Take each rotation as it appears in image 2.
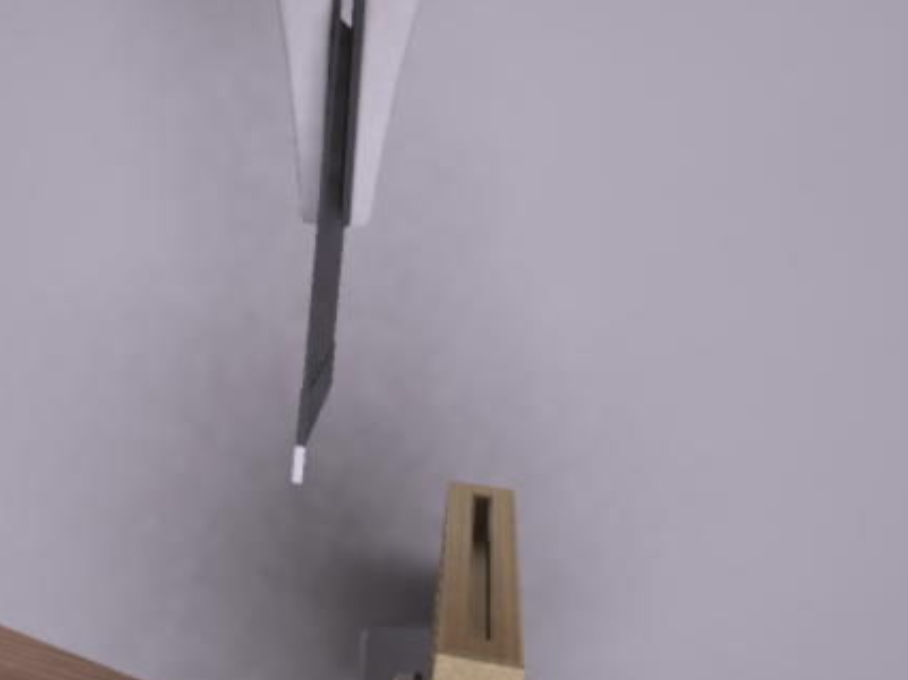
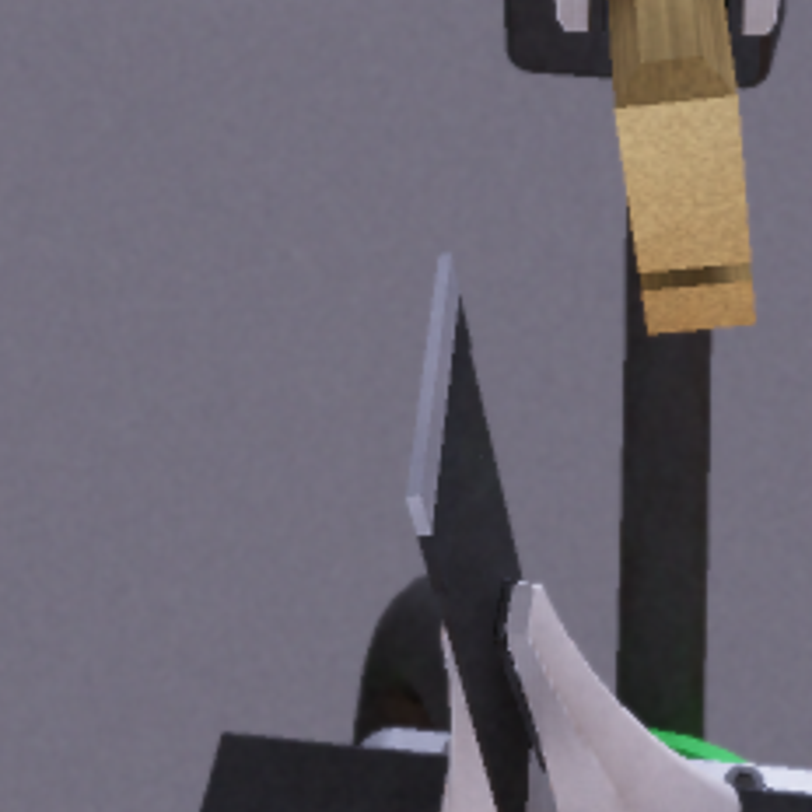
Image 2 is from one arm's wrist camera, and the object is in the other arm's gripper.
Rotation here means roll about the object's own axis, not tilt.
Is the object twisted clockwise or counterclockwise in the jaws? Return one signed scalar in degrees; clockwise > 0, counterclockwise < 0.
-8.2
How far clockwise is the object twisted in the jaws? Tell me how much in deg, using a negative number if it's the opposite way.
-8.2
